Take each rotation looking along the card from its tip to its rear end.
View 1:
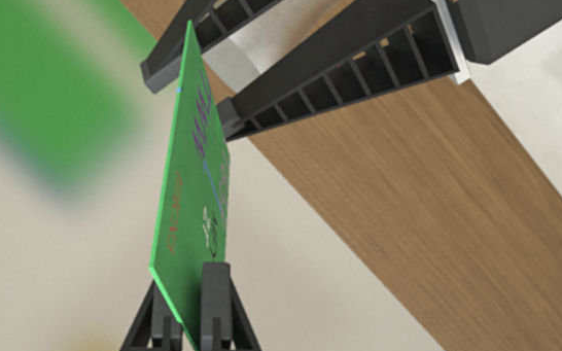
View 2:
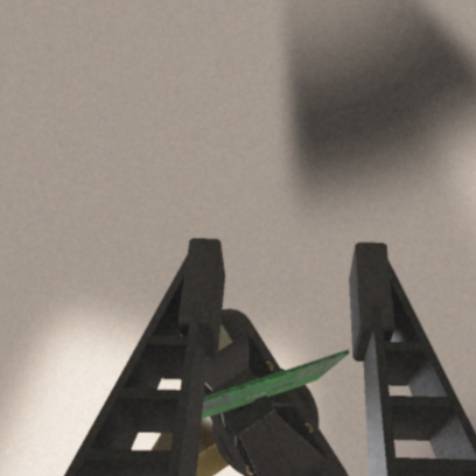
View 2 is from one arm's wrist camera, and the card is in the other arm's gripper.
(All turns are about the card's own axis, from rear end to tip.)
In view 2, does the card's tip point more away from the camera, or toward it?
Toward
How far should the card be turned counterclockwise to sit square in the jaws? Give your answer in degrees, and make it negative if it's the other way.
+16
